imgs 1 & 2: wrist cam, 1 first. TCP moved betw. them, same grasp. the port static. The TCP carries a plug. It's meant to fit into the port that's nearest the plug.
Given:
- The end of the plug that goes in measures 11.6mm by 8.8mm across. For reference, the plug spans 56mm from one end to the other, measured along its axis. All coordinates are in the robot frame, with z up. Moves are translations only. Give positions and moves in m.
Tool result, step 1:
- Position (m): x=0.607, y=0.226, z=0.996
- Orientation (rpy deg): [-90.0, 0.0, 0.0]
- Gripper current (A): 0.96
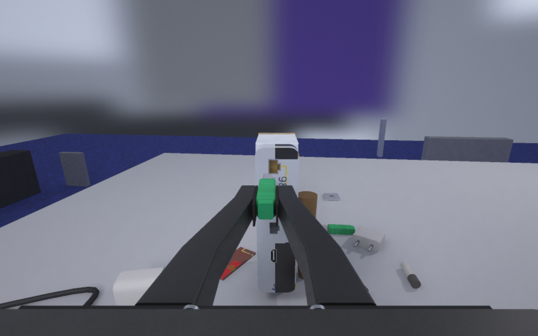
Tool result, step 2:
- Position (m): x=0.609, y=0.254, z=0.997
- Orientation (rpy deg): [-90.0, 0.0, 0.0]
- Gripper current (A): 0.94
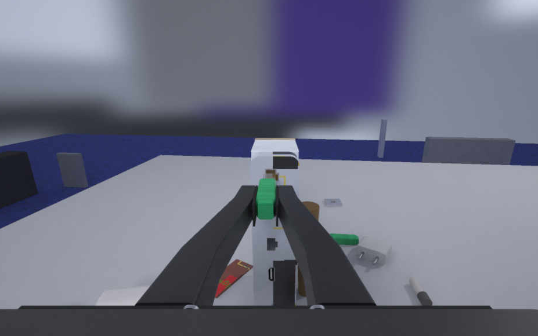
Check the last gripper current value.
0.94 A

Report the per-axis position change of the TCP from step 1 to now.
x=0.002, y=0.028, z=0.001
